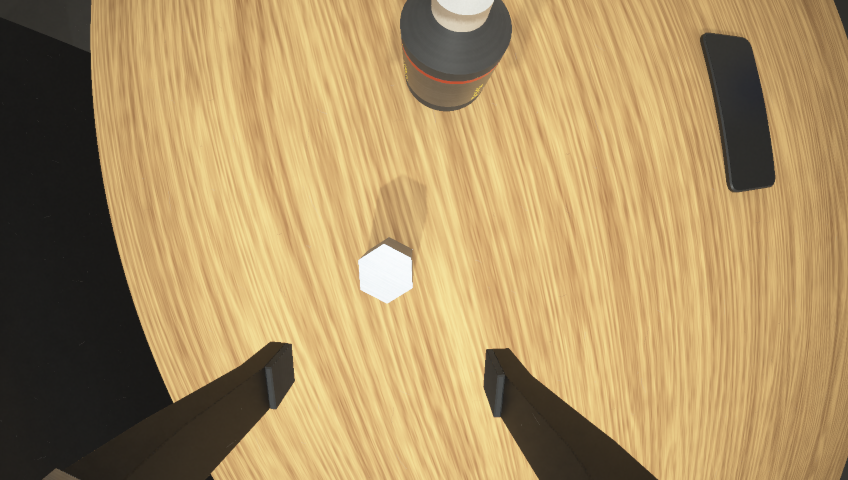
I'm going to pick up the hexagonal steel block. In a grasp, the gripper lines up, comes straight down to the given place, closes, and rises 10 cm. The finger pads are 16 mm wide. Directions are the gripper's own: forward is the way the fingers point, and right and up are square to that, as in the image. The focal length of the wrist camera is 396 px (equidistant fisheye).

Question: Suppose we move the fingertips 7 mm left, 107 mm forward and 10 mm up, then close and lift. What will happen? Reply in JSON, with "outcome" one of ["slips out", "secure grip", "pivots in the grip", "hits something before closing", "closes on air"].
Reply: {"outcome": "closes on air"}

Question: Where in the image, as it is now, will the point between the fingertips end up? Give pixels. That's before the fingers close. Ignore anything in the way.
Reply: [388, 280]
